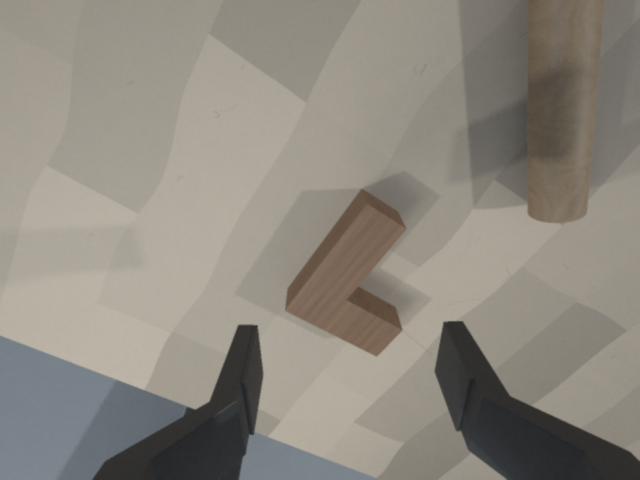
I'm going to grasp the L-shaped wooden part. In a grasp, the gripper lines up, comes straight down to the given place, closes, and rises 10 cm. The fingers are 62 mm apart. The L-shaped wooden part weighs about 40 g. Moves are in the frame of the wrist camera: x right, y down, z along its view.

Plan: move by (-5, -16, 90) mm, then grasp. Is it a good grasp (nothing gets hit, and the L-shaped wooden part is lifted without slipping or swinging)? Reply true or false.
true

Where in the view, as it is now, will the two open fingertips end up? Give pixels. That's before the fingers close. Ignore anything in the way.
(276, 278) and (381, 276)

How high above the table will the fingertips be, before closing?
6 mm
